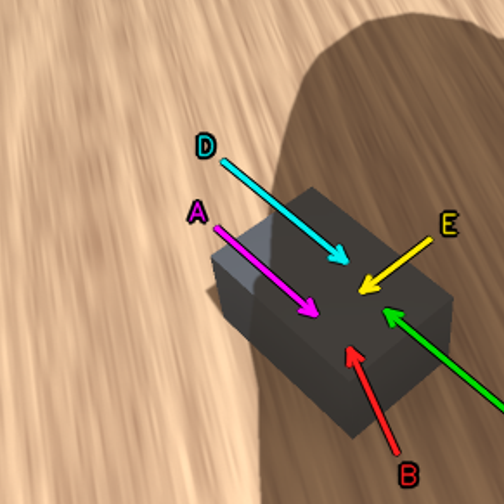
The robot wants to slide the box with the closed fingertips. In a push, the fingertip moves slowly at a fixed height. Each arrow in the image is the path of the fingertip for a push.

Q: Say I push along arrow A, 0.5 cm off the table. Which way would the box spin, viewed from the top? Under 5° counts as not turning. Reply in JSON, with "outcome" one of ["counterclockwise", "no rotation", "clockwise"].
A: {"outcome": "no rotation"}
